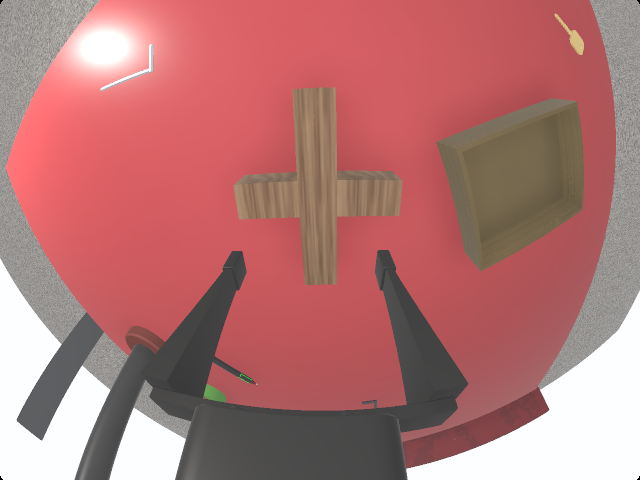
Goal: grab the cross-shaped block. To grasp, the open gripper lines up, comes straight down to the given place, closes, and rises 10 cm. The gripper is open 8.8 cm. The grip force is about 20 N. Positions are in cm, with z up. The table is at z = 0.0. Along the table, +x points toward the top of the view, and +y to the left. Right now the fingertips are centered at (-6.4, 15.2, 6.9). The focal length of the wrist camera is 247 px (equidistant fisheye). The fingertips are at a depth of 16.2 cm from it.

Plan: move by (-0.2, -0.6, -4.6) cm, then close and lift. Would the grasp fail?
No

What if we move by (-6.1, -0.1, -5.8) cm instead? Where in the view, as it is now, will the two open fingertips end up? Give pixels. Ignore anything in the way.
(270, 280) and (358, 279)

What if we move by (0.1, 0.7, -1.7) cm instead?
(242, 248) and (362, 248)

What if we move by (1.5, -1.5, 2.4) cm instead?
(254, 264) and (411, 262)

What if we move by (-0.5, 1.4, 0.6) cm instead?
(225, 272) and (355, 273)

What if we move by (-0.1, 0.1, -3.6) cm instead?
(256, 238) and (366, 237)

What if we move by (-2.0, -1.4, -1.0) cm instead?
(270, 277) and (388, 276)

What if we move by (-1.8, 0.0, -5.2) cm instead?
(263, 245) and (362, 245)

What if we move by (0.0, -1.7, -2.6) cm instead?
(275, 243) and (391, 242)
